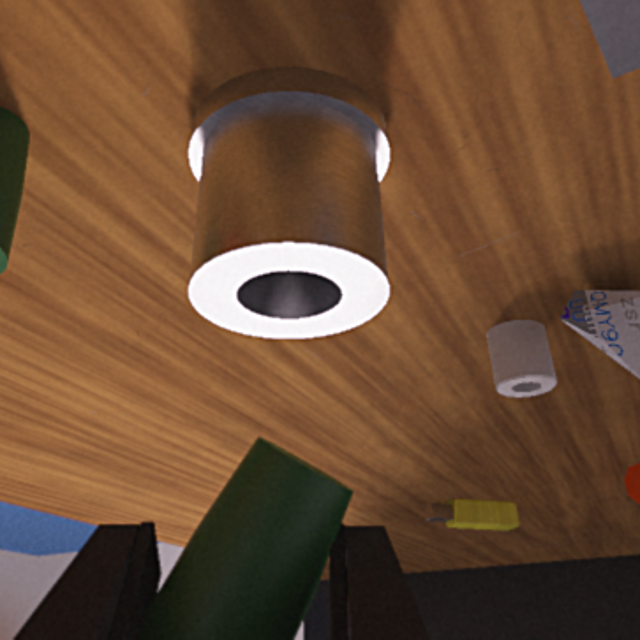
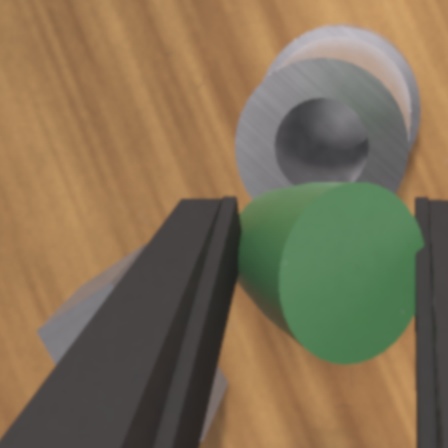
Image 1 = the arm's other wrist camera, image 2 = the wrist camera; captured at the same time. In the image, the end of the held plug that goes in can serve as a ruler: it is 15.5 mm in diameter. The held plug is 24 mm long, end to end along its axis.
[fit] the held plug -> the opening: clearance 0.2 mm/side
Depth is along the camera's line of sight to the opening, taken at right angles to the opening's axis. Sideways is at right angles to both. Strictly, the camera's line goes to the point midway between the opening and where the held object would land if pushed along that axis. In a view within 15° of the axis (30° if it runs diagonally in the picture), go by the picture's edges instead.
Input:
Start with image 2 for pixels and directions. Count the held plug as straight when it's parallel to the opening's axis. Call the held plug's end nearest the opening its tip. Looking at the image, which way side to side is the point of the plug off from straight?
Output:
Left

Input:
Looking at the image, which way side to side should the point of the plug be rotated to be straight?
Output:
Right

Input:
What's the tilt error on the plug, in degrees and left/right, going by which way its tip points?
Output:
20.0° left

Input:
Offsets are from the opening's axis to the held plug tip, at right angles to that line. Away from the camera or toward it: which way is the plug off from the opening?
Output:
away

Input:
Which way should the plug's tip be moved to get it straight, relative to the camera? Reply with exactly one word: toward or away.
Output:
toward

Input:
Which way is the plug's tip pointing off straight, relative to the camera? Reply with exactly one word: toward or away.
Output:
away
